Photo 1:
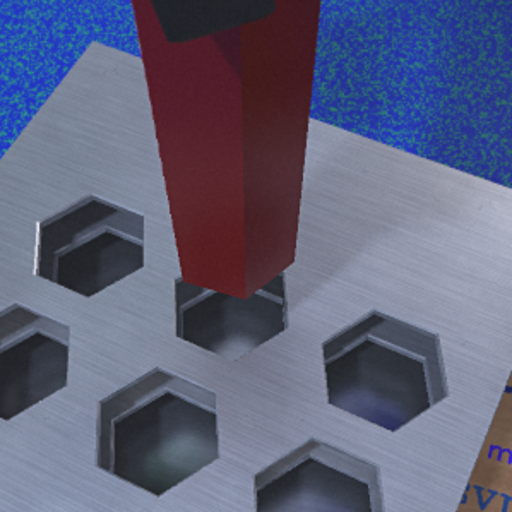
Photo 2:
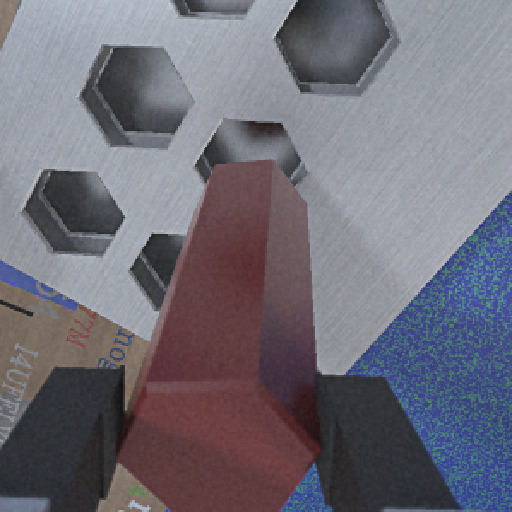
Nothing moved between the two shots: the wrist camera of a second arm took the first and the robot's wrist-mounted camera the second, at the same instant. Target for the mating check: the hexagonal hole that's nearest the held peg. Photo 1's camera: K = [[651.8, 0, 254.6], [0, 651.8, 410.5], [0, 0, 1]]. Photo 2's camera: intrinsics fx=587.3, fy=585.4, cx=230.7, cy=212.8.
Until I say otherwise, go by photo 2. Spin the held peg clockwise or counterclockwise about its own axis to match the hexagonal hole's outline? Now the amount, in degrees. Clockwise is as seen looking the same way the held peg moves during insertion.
8° clockwise
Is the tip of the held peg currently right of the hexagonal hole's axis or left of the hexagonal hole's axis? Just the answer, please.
right
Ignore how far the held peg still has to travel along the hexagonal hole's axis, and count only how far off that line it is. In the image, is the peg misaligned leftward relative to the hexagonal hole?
No
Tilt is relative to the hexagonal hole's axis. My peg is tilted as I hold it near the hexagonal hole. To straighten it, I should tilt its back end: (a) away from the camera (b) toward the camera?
b
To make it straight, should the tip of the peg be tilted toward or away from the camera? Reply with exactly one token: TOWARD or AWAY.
AWAY
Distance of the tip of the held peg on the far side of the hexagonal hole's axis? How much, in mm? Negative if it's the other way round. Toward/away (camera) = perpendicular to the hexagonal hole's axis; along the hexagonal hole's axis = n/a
+2.8
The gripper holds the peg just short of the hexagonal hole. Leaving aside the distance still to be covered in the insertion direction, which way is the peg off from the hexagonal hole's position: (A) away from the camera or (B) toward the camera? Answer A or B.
A
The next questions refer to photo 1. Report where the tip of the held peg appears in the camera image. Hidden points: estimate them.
(232, 247)
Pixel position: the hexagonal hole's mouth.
(229, 302)
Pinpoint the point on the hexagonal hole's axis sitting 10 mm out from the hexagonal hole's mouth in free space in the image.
(227, 287)
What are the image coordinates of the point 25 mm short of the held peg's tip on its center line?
(230, 191)
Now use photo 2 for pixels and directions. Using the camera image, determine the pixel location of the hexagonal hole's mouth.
(249, 169)
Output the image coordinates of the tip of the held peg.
(249, 206)
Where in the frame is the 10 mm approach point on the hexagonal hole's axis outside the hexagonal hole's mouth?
(248, 178)
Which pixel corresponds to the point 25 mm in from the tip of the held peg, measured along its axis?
(244, 240)
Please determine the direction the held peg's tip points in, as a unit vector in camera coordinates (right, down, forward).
[0.09, -0.43, 0.90]
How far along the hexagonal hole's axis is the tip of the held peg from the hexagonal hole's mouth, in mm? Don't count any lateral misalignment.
29.1 mm
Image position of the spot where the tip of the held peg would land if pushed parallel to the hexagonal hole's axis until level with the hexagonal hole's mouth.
(254, 177)
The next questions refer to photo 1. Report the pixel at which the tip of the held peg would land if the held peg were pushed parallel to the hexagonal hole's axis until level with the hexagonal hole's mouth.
(238, 297)
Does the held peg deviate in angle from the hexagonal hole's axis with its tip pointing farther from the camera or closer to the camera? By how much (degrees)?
0°
